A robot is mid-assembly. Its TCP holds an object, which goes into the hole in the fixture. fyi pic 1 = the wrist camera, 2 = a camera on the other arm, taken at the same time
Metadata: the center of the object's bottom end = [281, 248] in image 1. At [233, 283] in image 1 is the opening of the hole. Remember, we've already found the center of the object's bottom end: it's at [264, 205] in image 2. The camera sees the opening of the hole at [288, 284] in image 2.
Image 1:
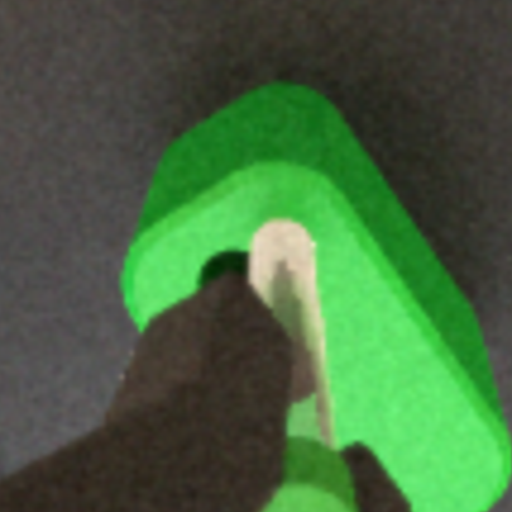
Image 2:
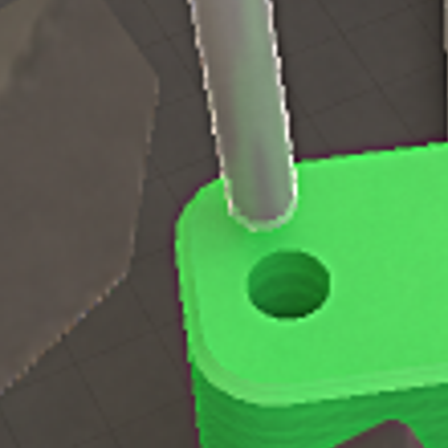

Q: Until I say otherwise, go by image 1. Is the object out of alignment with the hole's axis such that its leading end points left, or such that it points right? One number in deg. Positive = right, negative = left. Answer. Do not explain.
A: -1

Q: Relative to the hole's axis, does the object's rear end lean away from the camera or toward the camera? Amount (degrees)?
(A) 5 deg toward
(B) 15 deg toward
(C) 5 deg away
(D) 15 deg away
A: A

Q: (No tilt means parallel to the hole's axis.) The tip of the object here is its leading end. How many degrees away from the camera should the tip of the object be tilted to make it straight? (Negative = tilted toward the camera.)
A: -5°

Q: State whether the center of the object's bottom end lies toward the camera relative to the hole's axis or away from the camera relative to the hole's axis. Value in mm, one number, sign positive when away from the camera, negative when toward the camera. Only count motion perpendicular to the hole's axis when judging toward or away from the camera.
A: -7.1

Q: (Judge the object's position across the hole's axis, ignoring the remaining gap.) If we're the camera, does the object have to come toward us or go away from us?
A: away from us
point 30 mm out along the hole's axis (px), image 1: [222, 368]
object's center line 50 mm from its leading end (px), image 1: [286, 363]
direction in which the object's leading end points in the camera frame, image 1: [-0.06, -0.28, 0.96]
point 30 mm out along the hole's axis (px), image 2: [279, 127]
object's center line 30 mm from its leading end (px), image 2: [235, 31]
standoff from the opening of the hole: 3.8 mm
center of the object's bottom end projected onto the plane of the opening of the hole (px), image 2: [265, 224]
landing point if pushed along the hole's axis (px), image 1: [282, 239]
